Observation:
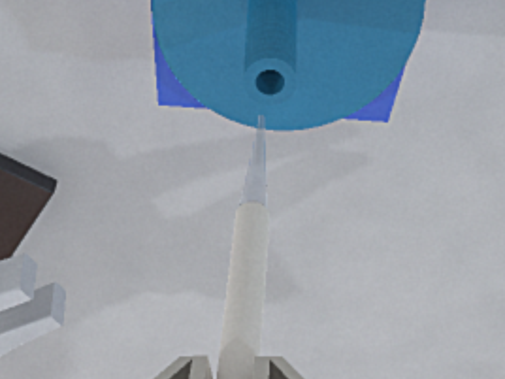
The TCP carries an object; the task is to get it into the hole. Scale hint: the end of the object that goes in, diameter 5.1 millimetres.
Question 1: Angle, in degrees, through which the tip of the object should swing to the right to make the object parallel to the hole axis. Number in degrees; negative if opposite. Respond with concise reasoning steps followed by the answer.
Tip at (261, 117)
50 mm back along its center line: (244, 309)
If it were straight, that would be at (253, 326)
The difference has a component of 9.9 px to the left
At about 6.43 px/mm, that's 9.9 / 6.43 = 1.5 mm
Its rear end leans asin(1.5 / 50) = 2° that way, so its tip points to the right
Answer: -2

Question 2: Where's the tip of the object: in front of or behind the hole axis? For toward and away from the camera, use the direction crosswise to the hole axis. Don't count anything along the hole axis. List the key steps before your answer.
Tip at (261, 117), hole at (270, 82)
Gap along the axis ≈ 0.2 mm
Pushed straight in, it lands at (261, 116)
Its miss has a component of 34.2 px away from the viewer
Scale that way ≈ 4.29 px/mm
Offset = 34.2 / 4.29 = 8.0 mm
Answer: behind

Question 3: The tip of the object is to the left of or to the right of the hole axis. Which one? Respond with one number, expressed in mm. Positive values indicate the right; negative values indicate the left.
-1.4

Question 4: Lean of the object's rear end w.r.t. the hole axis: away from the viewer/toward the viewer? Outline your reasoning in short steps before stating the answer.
Tip at (261, 117)
50 mm back along its center line: (244, 309)
If it were straight, that would be at (253, 326)
The difference has a component of 15.6 px toward the viewer
At about 3.51 px/mm, that's 15.6 / 3.51 = 4.4 mm
Its rear end leans asin(4.4 / 50) = 5° that way, so its tip points away from the viewer
Answer: toward

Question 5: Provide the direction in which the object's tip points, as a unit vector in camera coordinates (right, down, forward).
[0.07, -0.79, 0.61]
